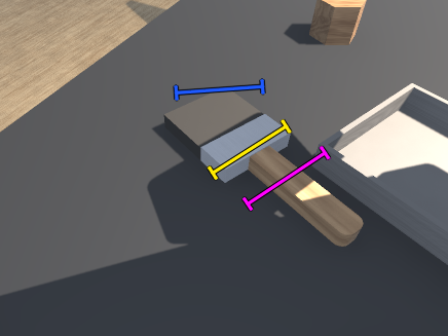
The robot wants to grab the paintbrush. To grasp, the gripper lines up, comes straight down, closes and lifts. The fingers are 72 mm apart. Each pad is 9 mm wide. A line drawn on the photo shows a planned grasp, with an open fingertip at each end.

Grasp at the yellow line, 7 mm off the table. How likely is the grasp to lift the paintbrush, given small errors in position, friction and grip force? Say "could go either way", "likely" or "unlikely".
likely
